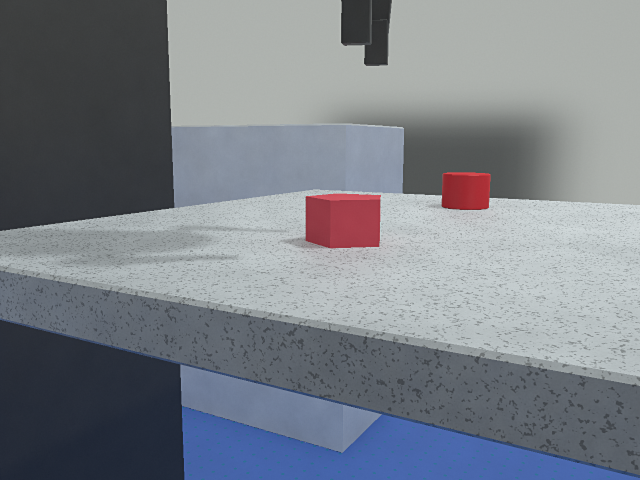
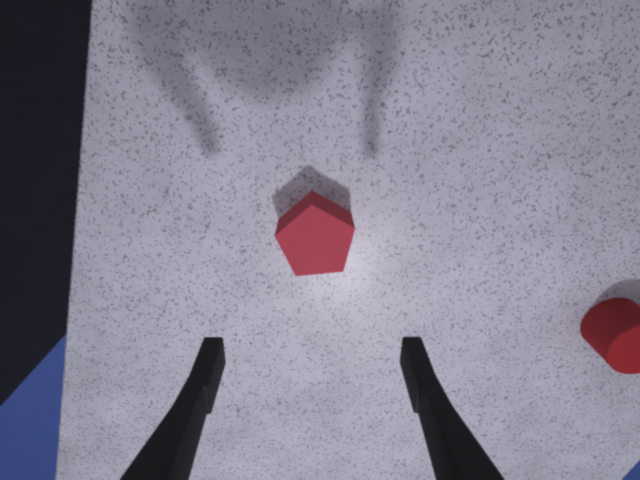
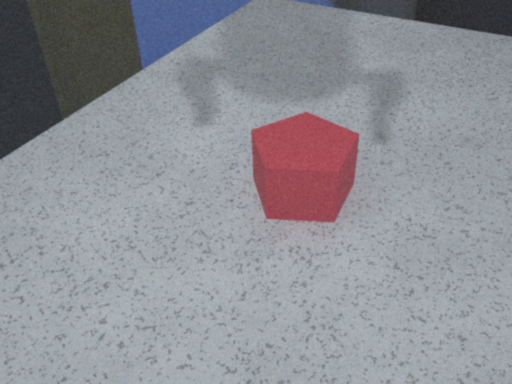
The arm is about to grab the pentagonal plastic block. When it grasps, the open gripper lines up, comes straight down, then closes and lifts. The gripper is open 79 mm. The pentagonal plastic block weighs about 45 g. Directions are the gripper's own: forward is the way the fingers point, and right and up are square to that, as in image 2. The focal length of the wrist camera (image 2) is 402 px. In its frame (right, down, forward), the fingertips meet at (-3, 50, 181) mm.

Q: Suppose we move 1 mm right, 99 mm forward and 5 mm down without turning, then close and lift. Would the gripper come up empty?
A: No.

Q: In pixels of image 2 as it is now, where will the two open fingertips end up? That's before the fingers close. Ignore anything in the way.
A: (256, 260) and (373, 260)

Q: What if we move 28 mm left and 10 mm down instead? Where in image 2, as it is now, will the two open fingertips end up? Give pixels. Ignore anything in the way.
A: (164, 368) and (337, 368)

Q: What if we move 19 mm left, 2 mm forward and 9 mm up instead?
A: (181, 332) and (360, 331)

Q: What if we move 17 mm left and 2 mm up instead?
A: (185, 346) and (363, 345)
